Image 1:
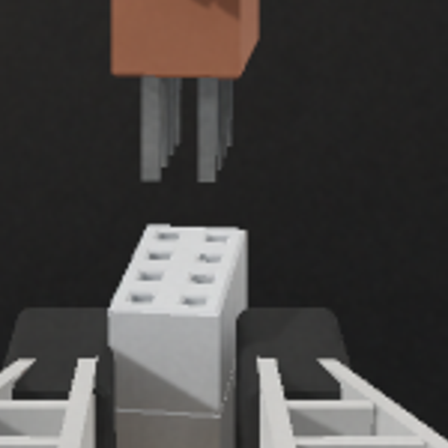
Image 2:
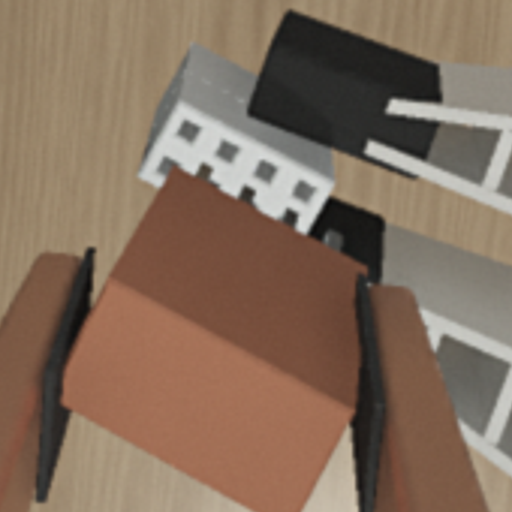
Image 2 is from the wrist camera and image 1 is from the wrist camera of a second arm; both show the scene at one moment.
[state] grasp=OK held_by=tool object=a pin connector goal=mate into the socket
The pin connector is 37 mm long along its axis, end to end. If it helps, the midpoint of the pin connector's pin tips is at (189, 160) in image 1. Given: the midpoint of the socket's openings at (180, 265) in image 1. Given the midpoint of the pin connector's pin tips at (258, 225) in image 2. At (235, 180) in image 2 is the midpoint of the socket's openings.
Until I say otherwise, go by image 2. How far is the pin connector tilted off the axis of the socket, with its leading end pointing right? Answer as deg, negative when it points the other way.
6

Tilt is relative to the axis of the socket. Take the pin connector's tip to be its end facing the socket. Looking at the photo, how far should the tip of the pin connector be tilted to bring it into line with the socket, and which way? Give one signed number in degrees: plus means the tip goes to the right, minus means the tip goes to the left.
-6°

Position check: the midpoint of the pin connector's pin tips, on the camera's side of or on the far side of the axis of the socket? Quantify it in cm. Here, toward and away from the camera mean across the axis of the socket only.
0.03 cm to the camera's side

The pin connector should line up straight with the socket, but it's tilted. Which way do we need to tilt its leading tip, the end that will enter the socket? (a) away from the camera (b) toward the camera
b

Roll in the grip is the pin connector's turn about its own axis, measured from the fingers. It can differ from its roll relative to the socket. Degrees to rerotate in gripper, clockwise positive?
-21°
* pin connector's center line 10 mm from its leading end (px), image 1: (189, 56)
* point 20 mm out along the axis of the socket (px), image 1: (176, 71)
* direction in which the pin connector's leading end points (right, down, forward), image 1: [0.00, 0.96, 0.30]
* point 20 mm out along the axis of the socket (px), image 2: (228, 261)
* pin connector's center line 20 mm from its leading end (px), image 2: (230, 309)
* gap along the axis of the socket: 1.20 cm
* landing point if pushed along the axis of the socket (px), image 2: (260, 179)
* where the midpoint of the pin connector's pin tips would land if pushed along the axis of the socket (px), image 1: (191, 276)
